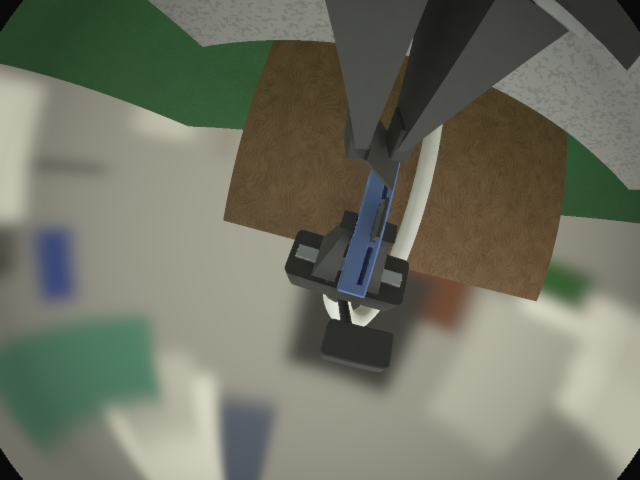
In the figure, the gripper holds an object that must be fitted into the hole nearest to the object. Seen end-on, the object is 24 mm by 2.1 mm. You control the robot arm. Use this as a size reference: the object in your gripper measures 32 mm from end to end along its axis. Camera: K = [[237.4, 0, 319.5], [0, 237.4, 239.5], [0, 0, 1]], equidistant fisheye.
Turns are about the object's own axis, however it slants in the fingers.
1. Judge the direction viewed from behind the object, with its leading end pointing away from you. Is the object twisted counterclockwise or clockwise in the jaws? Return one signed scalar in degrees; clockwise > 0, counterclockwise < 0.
24
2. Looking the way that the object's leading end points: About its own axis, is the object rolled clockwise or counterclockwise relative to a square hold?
Clockwise
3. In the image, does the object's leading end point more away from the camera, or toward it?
Away
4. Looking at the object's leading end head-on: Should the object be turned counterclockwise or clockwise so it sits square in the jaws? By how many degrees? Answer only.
Clockwise, 24°
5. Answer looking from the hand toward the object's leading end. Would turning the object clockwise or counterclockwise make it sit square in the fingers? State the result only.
Counterclockwise
